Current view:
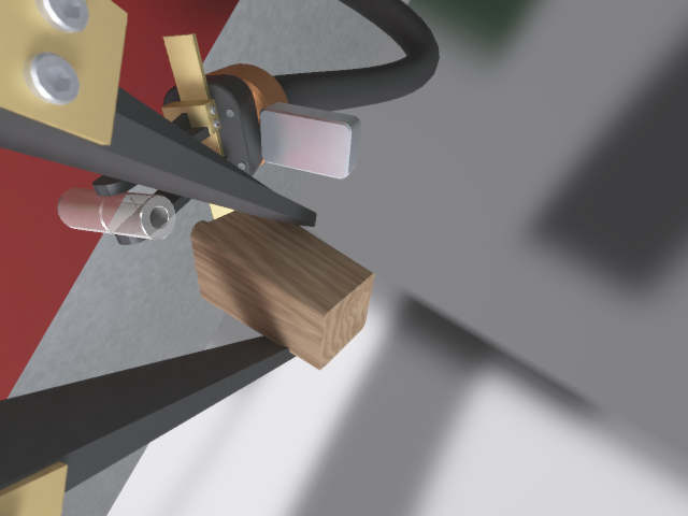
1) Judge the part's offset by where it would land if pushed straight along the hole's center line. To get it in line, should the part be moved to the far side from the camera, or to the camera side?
To the camera side, 4.2 mm.

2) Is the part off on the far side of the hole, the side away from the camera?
Yes

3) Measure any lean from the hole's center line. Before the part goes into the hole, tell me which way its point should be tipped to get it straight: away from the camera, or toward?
Toward

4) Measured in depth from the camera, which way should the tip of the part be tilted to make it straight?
Toward the camera

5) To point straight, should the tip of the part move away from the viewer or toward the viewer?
toward

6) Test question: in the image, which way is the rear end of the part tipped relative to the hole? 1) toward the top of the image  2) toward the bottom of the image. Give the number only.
2

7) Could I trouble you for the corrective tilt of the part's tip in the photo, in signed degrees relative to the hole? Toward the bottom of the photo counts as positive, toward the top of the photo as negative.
+19°

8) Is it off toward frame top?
No

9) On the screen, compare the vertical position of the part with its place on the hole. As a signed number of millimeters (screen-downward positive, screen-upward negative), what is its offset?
+2.7 mm
